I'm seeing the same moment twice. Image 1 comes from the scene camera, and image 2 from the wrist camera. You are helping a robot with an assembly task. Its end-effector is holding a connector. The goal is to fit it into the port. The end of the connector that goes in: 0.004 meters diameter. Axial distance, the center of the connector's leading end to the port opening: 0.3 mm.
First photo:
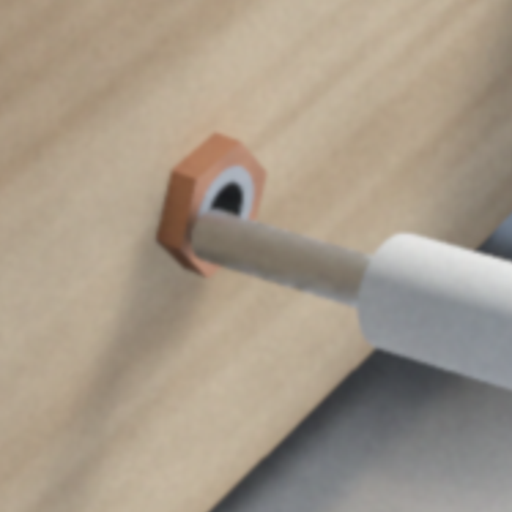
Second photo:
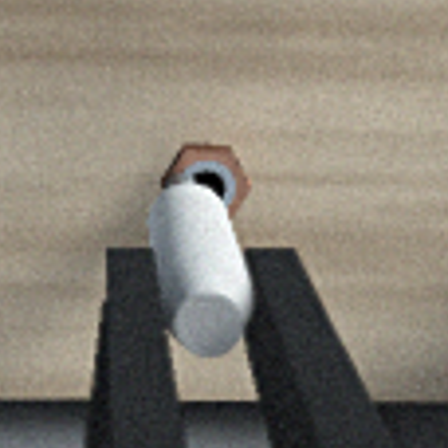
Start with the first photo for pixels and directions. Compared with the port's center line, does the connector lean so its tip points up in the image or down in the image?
down

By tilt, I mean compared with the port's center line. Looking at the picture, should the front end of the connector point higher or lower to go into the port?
higher

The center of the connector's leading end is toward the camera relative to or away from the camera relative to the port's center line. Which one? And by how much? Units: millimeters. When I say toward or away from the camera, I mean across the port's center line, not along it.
2 mm toward

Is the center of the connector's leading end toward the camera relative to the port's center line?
yes

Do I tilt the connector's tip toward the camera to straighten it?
Yes.

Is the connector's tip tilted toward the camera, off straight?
No.

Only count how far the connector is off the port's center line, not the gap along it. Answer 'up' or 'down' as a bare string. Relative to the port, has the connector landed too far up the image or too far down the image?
down
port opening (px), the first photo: (224, 210)
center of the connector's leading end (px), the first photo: (202, 233)
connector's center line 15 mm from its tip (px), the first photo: (361, 281)
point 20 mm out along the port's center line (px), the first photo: (445, 294)
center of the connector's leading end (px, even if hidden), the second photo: (180, 188)
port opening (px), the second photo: (206, 188)
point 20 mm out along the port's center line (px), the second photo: (223, 248)
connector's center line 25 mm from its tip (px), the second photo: (190, 237)
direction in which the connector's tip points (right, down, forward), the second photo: [0.03, -0.17, 0.98]
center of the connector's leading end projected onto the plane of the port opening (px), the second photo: (180, 187)
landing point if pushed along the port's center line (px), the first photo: (199, 232)
